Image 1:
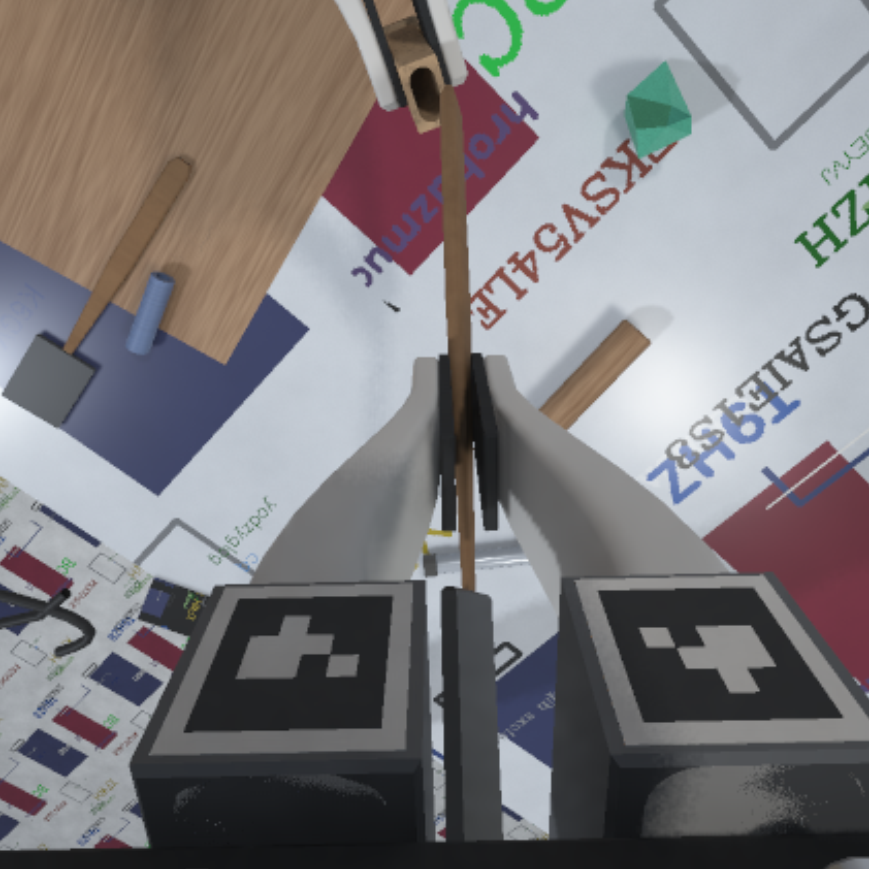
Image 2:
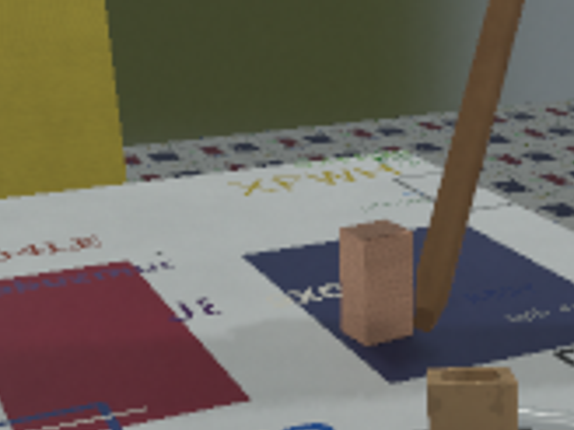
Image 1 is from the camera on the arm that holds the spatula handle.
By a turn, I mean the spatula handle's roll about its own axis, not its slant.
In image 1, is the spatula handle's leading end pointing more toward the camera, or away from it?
Away

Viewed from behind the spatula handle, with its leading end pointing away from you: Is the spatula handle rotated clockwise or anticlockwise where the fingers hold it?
Anticlockwise

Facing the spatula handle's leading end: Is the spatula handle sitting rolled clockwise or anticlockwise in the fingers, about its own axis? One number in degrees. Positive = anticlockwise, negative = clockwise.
-14
